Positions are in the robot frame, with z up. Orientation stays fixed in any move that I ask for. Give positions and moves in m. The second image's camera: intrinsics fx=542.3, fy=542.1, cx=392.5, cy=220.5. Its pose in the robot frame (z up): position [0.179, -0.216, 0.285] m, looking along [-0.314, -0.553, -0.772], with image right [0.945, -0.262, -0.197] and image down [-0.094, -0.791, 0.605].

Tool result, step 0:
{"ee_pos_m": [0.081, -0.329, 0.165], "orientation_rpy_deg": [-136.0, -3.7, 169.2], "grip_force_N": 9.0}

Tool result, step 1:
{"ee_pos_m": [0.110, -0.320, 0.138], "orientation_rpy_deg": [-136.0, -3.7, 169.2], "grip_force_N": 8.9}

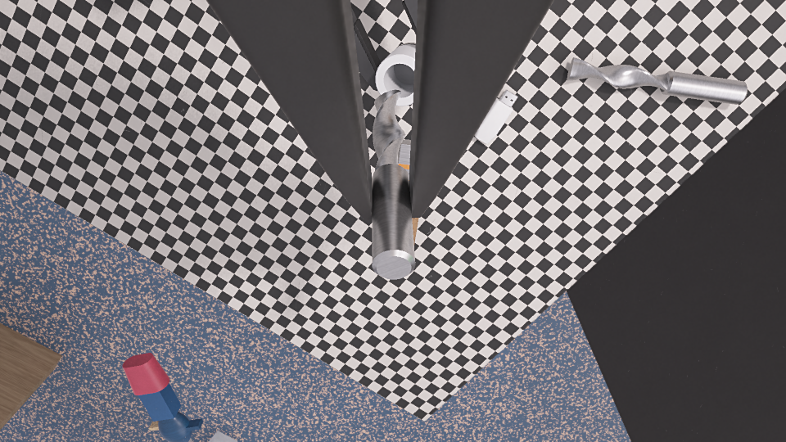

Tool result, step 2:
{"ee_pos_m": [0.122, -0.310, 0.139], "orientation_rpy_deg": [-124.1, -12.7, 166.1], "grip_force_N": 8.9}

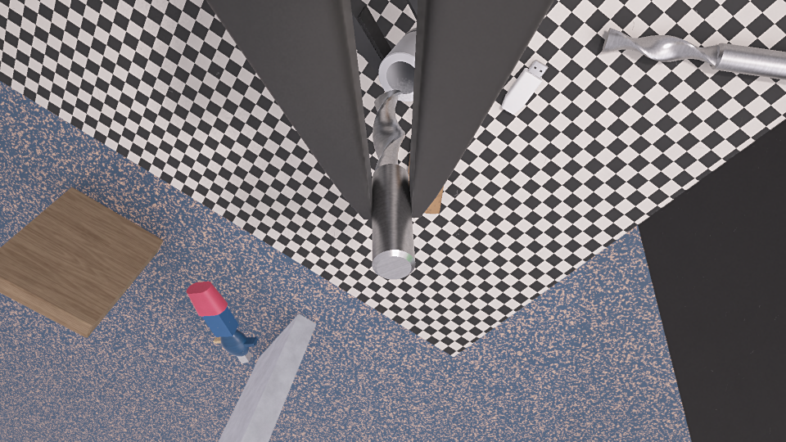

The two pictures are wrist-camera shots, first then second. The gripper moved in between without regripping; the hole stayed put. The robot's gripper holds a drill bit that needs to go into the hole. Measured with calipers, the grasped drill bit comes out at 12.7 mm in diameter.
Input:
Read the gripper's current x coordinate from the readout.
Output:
0.122 m

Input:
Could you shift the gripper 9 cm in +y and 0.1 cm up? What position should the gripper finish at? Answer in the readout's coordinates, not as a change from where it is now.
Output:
[0.122, -0.220, 0.140]

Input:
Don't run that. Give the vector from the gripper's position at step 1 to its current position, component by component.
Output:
[0.012, 0.010, 0.001]
